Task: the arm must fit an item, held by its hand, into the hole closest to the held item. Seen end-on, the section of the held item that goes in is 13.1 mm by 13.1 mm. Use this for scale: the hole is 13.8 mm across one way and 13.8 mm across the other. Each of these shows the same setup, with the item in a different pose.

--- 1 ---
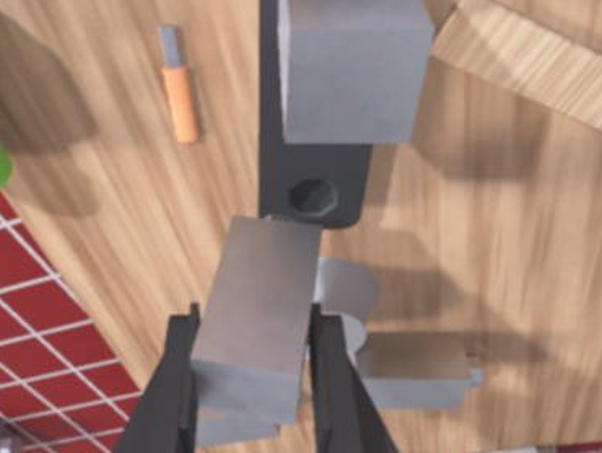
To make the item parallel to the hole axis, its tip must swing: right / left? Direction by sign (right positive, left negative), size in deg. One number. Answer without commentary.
-10.3
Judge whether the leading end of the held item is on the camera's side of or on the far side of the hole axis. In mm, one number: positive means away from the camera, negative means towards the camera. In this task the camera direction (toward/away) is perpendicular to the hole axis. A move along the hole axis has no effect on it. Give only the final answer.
-4
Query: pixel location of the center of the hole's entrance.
(312, 198)

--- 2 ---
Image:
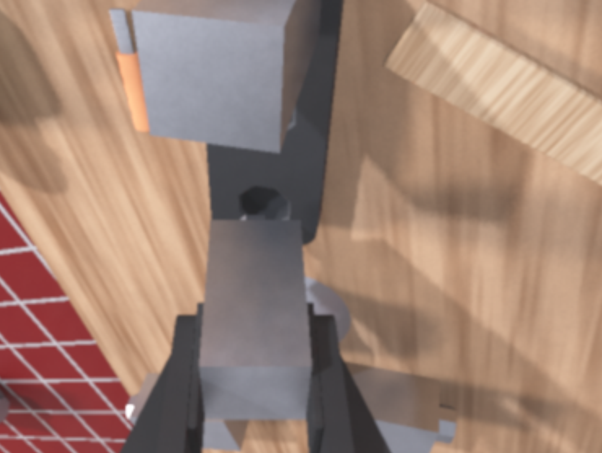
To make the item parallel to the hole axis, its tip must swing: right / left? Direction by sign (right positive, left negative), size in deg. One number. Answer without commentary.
+12.7
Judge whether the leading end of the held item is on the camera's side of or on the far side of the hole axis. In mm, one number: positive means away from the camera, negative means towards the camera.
+2
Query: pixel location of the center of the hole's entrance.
(264, 207)

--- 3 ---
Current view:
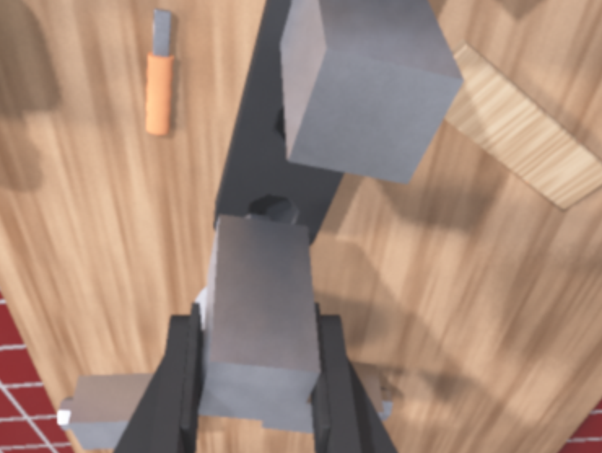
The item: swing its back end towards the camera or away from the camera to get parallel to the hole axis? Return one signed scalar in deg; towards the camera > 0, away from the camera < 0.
0.0
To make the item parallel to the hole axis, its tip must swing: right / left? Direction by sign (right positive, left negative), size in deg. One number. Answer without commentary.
0.0
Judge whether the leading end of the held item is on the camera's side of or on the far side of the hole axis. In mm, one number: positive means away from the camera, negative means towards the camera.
-4
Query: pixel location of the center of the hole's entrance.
(272, 214)

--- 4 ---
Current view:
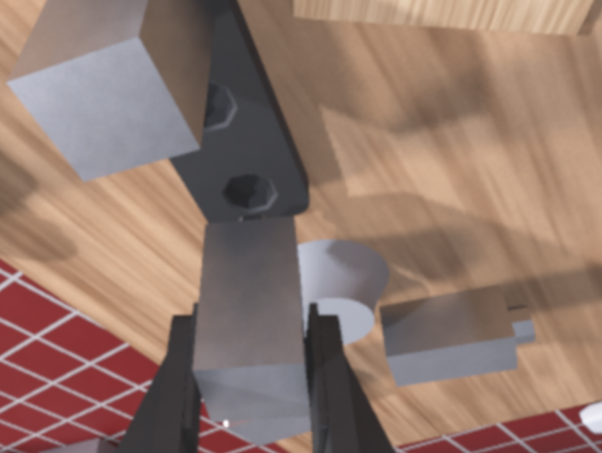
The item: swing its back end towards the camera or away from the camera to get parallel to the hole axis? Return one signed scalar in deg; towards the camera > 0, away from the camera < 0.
-3.3
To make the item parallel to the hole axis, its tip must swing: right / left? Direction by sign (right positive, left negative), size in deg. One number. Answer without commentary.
+0.8
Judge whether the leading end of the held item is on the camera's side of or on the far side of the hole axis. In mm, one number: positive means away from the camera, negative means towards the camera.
+4
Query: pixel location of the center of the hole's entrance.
(249, 193)

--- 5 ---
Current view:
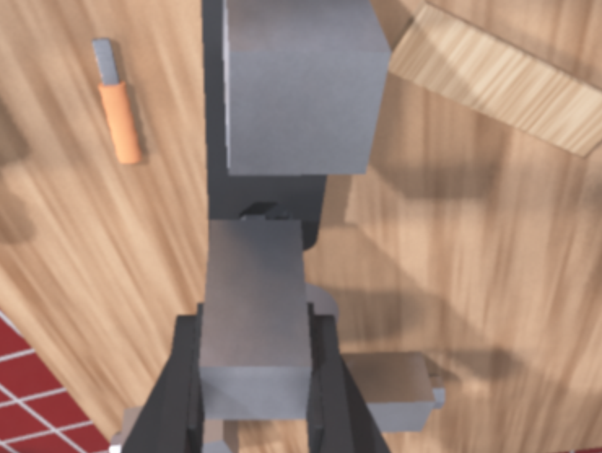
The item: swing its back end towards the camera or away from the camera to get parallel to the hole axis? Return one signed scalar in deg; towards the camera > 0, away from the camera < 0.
-0.3
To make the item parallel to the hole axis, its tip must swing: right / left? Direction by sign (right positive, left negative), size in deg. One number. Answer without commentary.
-3.1
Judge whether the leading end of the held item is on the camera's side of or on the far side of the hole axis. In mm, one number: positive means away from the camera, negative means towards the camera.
0
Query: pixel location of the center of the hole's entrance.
(265, 221)

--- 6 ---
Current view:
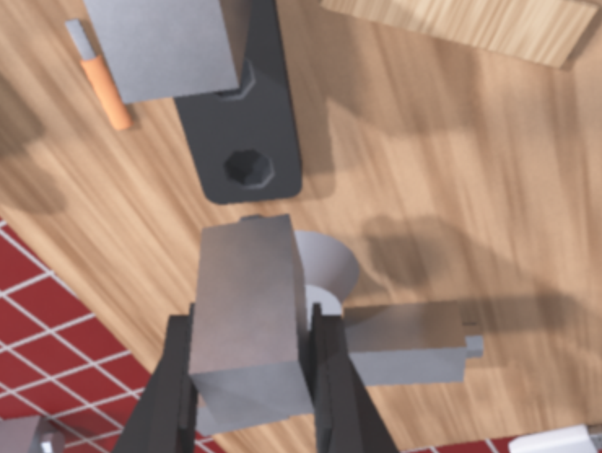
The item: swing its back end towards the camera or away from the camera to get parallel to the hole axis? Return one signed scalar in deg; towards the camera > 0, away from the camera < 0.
+0.4
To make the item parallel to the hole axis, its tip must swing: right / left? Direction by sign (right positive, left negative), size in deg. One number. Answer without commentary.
+3.6
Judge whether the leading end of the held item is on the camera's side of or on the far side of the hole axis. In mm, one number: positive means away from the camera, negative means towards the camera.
+2
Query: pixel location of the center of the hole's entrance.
(248, 169)

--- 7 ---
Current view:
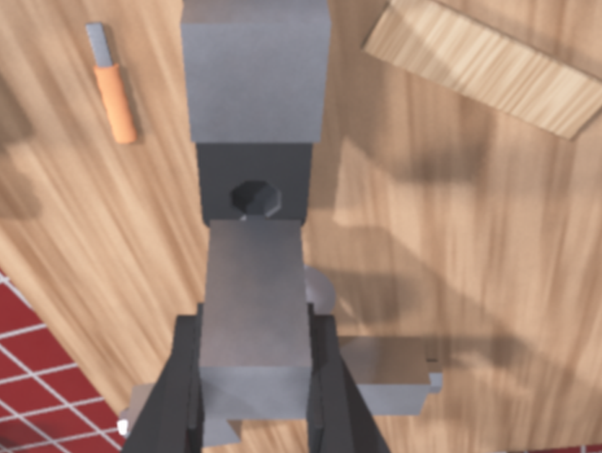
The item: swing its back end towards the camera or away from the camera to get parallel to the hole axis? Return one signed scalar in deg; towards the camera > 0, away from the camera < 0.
0.0
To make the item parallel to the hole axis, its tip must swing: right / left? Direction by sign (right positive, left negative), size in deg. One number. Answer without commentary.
0.0
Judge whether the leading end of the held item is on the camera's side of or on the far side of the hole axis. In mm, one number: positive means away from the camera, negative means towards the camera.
0
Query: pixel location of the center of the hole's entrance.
(255, 200)

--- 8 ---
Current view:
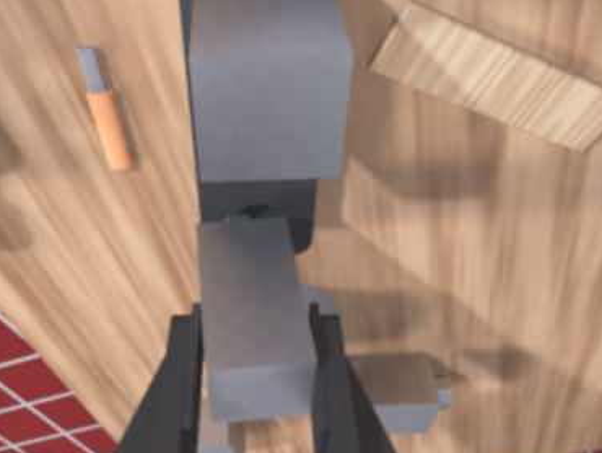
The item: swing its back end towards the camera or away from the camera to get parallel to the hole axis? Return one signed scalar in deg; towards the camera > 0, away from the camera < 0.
+0.2
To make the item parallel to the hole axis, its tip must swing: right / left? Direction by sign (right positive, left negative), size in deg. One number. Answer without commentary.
+4.2
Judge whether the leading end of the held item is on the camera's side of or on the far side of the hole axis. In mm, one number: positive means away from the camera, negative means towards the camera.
0
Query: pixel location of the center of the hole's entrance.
(258, 224)
